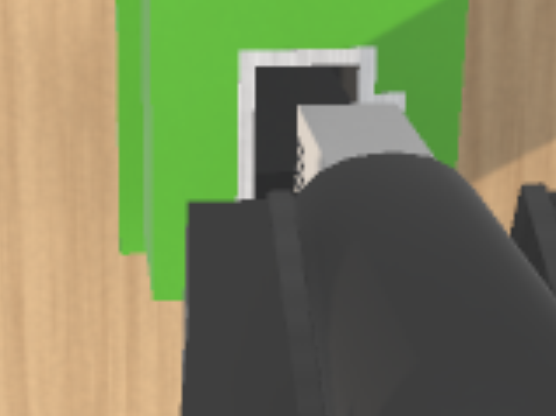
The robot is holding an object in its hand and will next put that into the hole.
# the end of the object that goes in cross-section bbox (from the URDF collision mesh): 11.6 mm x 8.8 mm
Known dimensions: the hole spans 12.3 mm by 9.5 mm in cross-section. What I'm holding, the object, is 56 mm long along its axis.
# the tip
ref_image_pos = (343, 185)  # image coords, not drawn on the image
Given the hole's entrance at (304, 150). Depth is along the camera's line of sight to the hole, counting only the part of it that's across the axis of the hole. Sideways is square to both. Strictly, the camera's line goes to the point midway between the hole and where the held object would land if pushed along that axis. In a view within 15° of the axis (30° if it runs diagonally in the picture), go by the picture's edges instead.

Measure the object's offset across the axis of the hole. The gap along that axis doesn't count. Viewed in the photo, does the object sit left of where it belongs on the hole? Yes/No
No
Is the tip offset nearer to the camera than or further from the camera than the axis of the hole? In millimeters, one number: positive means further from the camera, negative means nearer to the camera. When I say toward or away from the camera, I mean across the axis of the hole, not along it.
2.0
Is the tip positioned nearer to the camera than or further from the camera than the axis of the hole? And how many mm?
Further, 2.0 mm
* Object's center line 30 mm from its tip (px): (428, 354)
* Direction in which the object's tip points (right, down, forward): [0.01, -0.40, 0.91]
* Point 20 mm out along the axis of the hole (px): (347, 242)
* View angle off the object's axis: 19.5°
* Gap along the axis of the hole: 4.6 mm
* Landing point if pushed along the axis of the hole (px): (333, 165)
